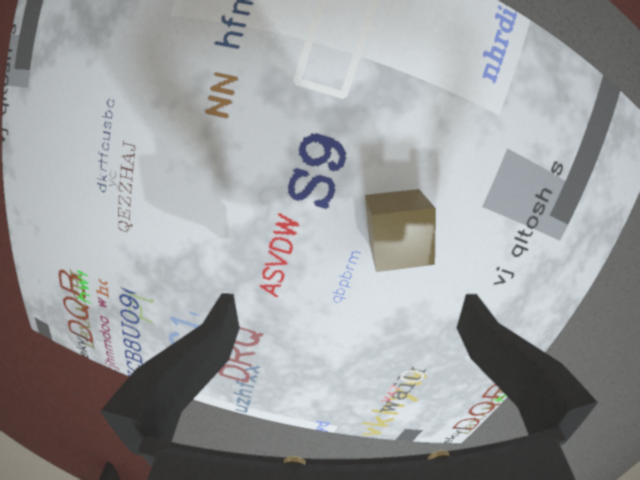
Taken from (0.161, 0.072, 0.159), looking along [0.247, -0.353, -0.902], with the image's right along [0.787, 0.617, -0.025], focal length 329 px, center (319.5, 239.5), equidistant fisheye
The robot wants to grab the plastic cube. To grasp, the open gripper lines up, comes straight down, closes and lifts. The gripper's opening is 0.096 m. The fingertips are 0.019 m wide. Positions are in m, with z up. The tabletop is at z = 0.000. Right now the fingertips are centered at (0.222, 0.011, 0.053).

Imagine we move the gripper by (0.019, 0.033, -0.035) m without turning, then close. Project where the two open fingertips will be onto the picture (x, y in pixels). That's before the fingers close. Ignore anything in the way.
(322, 245) and (503, 246)

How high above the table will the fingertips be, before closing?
0.018 m

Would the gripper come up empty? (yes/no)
no

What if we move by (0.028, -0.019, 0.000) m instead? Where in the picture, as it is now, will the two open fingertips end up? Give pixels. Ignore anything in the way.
(267, 365) and (463, 361)

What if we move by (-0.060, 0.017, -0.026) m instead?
(164, 181) and (380, 177)

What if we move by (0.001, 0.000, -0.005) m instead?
(242, 305) and (458, 305)

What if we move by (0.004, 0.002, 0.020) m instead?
(238, 345) and (485, 342)

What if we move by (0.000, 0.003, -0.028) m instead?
(253, 274) and (446, 274)

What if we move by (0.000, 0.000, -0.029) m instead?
(250, 276) and (442, 277)

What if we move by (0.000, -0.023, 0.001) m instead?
(212, 342) and (422, 346)

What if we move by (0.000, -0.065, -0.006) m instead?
(184, 373) and (360, 383)
